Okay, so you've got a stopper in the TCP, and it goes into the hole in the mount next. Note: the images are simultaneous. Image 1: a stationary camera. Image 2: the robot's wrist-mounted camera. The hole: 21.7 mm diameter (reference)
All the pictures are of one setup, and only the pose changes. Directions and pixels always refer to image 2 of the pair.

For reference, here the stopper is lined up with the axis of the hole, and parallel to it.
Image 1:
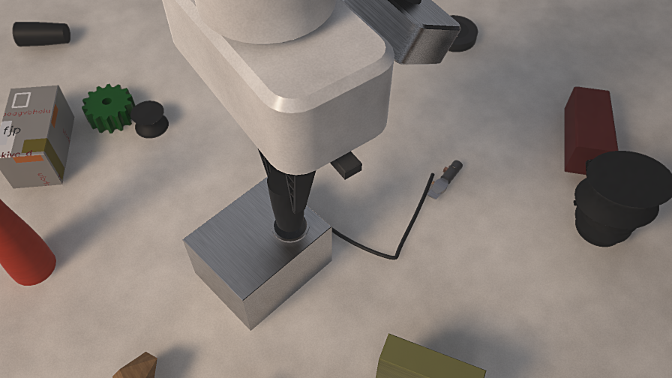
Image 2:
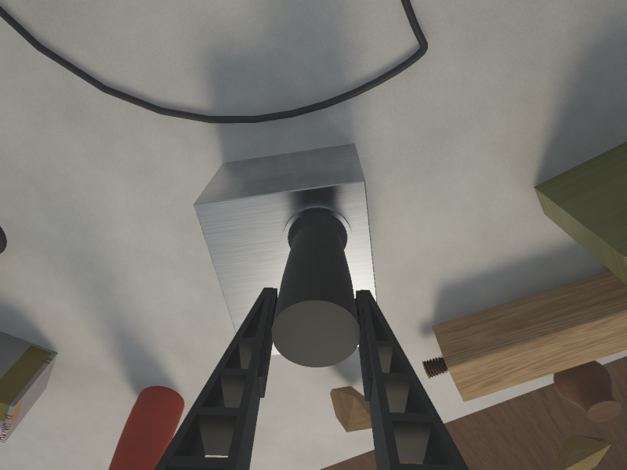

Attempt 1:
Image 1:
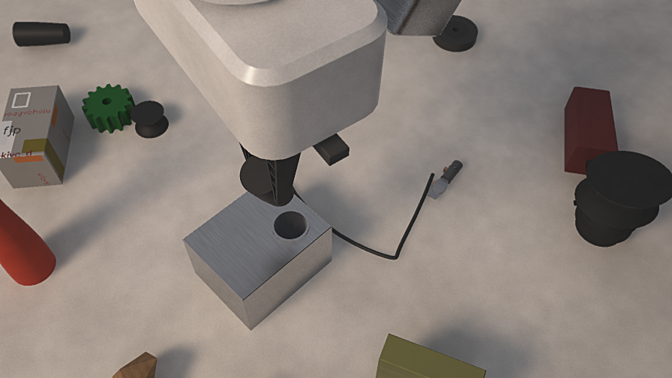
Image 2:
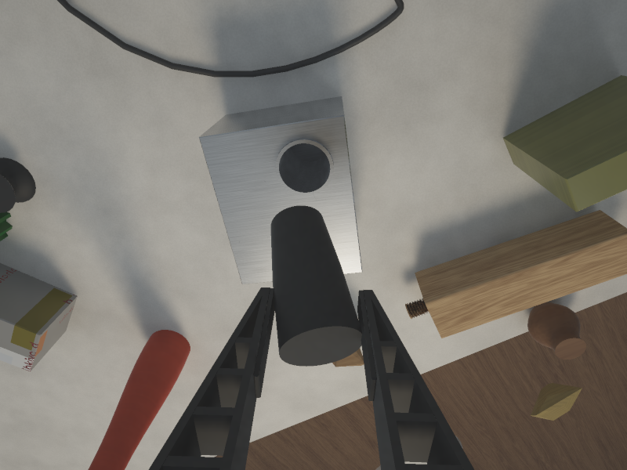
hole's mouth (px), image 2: (304, 168)

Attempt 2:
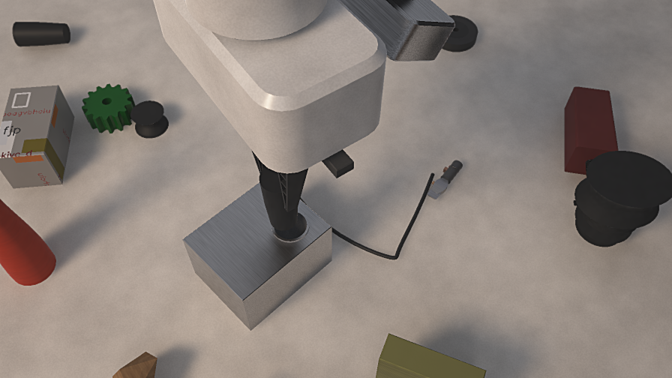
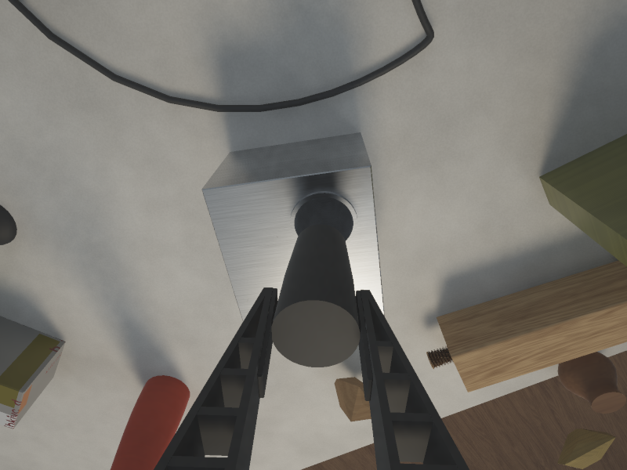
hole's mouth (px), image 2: (323, 224)
